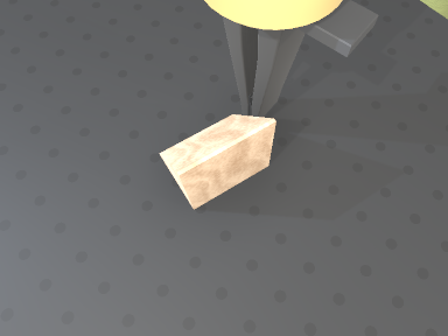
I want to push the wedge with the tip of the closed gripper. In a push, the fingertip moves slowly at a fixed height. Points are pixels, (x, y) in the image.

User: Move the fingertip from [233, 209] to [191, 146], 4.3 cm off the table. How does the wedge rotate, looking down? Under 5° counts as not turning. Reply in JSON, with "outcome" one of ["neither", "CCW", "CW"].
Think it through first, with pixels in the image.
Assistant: In the image, it goes mostly up.
The center of mass is at [217, 155]. Projected to the push's height, it's at [214, 131].
The push's line passes left of the center of mass.
Pushing up, left of the center of mass, turns it clockwise.
Answer: {"outcome": "CW"}
